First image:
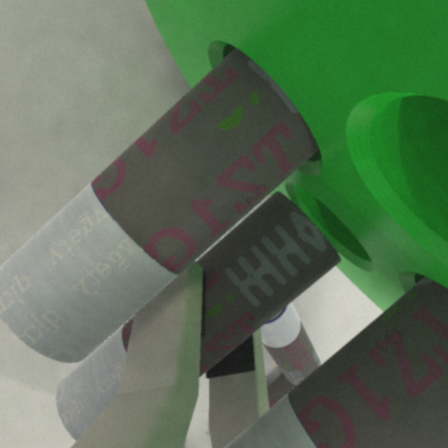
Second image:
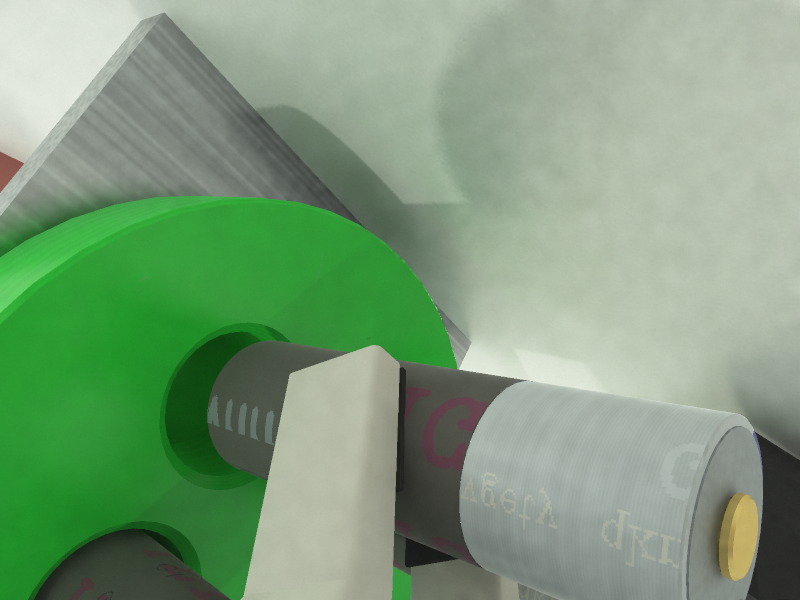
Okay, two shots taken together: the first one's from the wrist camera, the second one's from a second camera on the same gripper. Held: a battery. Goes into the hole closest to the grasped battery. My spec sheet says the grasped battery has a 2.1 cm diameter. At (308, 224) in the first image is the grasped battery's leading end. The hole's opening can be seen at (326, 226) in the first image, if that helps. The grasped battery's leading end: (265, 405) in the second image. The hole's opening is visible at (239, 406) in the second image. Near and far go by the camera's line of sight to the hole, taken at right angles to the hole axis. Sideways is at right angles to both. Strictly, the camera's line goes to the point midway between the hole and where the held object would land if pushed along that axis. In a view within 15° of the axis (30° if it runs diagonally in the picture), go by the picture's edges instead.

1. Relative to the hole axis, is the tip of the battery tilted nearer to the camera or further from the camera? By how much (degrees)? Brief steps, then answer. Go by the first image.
Tip at (308, 224)
50 mm back along its center line: (147, 361)
If it were straight, that would be at (145, 368)
The difference has a component of 5.8 px further from the camera
At about 1.71 px/mm, that's 5.8 / 1.71 = 3.4 mm
Its tail end leans asin(3.4 / 50) = 4° that way, so its tip points nearer to the camera
So: 4 deg nearer
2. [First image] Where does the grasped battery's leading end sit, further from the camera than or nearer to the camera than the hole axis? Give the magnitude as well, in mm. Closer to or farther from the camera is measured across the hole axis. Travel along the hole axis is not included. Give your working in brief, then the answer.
The first image: tip at (308, 224), hole at (326, 226)
The second image: tip at (265, 405), hole at (239, 406)
Let g be the gap along the axis, d the offset away from the first image's camera, and s the offset downward in the first image
s ≈ -2.9 mm
In the first image it looks 2.4 mm out along the axis: 0.98 g + 0.2 d = 2.4
In the second image it looks -1.6 mm across the axis (down is positive): -0.72 d + 0.7 s = -1.6
Solving: g = 2.6 mm, d = -0.6 mm
So: 0.6 mm nearer
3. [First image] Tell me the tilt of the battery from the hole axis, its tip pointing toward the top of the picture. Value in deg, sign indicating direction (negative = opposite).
-1
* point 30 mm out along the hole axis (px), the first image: (226, 314)
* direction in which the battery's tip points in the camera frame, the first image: [0.74, -0.66, -0.13]
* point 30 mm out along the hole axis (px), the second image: (369, 460)
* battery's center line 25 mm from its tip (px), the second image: (373, 435)
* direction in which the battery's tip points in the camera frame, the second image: [-0.72, -0.05, 0.69]
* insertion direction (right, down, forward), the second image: [-0.72, -0.12, 0.68]
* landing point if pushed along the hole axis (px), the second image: (255, 401)
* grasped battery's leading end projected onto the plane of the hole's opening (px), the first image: (317, 216)
